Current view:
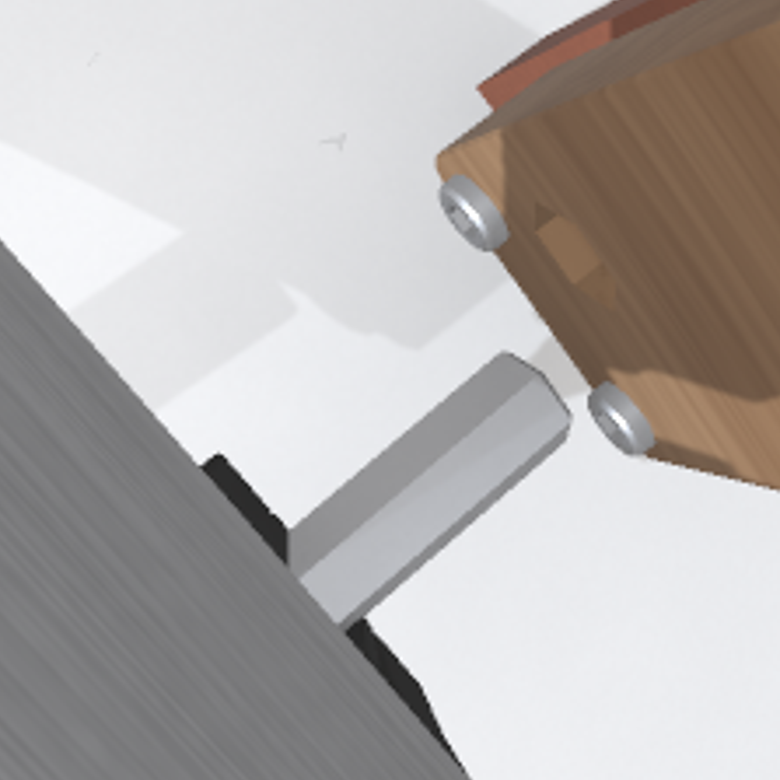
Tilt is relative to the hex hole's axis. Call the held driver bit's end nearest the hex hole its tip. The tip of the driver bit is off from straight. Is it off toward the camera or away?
away
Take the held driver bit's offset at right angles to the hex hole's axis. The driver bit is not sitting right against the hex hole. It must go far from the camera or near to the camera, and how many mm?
Near to the camera, by 13 mm.
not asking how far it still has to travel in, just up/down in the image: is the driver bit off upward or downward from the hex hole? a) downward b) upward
a
